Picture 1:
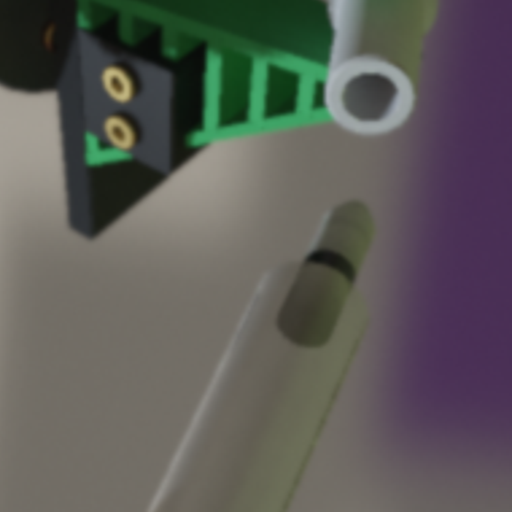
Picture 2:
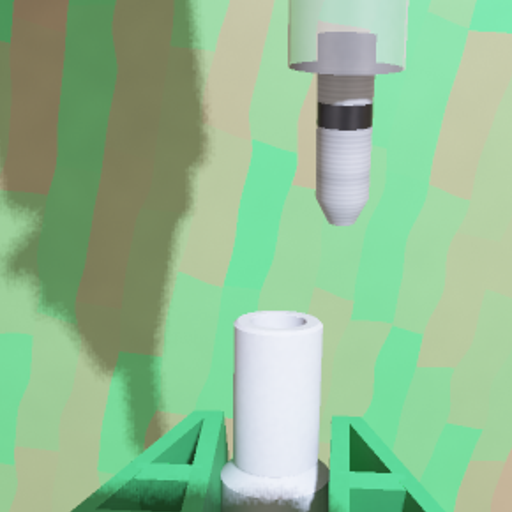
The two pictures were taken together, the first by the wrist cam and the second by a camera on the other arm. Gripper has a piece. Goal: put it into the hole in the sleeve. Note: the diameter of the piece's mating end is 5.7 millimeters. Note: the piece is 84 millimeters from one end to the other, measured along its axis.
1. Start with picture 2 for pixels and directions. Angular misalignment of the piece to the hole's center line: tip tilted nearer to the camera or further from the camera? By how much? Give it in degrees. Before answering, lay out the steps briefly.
If it were straight, the piece would be seen about 83° from end-on
It's seen about 72° from end-on
Its back end leans 83 - 72 = 11° nearer to the camera, so its tip points further from the camera
Answer: 11° further
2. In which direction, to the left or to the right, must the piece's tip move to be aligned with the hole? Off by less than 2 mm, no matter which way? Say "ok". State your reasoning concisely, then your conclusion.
Tip at x=341, y=221, hole at x=278, y=320
Gap along the axis ≈ 11.2 mm
Pushed straight in, it lands at x=337, y=321
Its miss has a component of 58.7 px to the right
Scale that way ≈ 8.92 px/mm
Offset = 58.7 / 8.92 = 6.6 mm
Answer: Left
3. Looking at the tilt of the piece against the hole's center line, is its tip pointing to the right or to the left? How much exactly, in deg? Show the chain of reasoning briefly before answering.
Tip at x=341, y=221
20 mm back along its center line: x=347, y=19
If it were straight, that would be at x=349, y=21
The difference has a component of 3.8 px to the left
At about 10.22 px/mm, that's 3.8 / 10.22 = 0.4 mm
Its back end leans asin(0.4 / 20) = 1° that way, so its tip points to the right
Answer: 1° right
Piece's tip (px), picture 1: x=356, y=211
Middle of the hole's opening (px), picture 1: x=370, y=97
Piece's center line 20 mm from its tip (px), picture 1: x=299, y=335
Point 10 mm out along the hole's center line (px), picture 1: x=363, y=154
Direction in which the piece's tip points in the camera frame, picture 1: [0.36, -0.72, 0.59]
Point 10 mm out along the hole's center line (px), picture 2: x=280, y=230
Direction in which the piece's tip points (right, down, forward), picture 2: [-0.02, 0.89, 0.46]
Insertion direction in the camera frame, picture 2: [-0.03, 0.96, 0.27]
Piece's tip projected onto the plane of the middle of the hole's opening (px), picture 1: x=365, y=147
